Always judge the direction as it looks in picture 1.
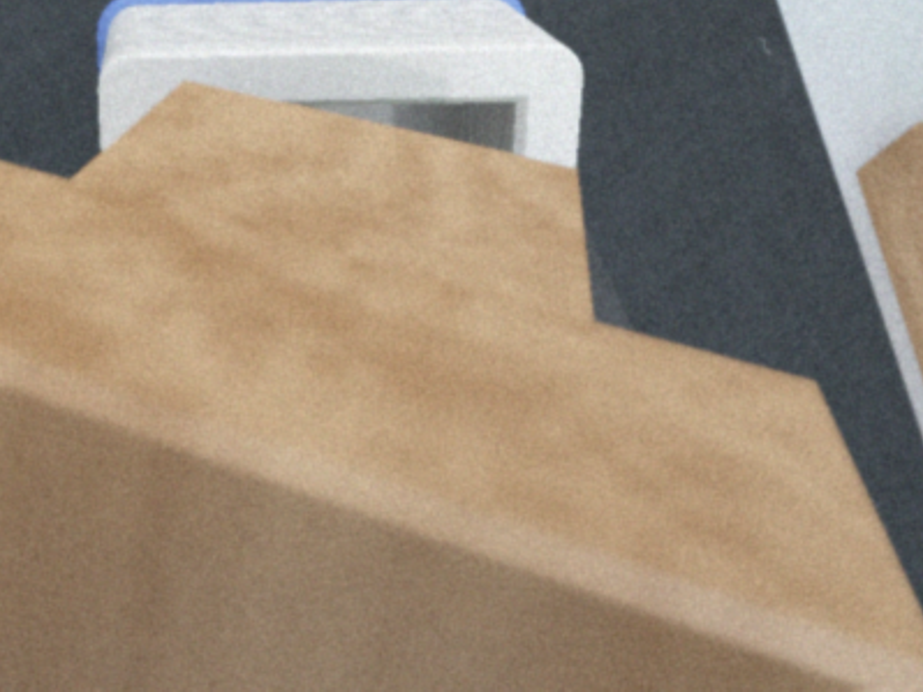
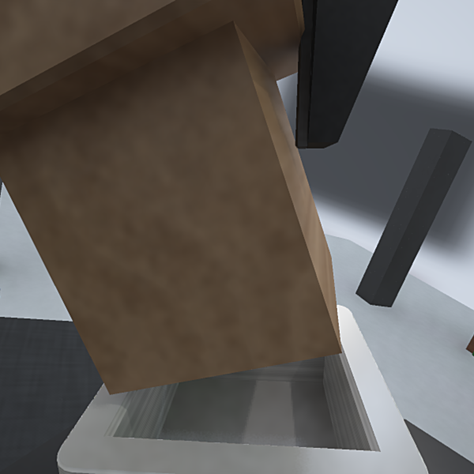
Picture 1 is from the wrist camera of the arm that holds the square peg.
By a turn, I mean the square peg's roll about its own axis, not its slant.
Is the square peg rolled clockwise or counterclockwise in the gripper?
clockwise
